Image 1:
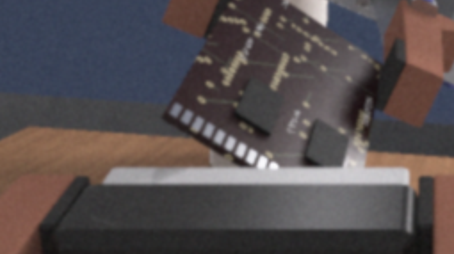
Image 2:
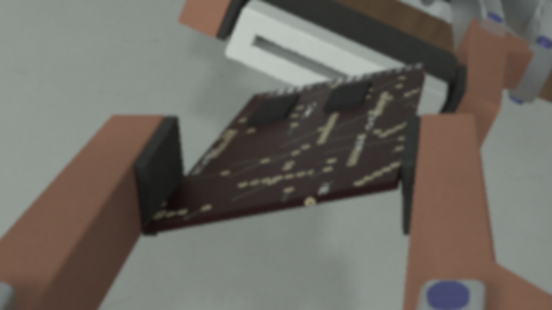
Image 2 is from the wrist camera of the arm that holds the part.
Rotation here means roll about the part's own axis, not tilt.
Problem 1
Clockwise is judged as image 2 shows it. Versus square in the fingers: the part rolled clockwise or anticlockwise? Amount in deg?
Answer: anticlockwise, 11.1°
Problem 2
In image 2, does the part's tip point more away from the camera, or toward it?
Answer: away
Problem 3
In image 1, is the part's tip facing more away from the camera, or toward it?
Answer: toward
